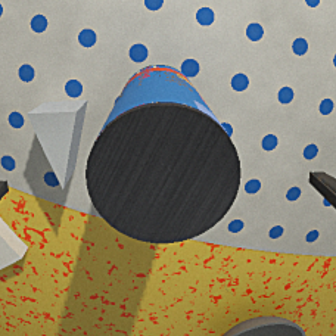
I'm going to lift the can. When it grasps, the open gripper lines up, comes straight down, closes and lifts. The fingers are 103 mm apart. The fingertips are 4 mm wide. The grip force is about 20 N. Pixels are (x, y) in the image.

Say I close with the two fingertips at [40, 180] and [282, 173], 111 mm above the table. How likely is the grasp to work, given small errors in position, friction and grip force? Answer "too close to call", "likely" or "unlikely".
too close to call
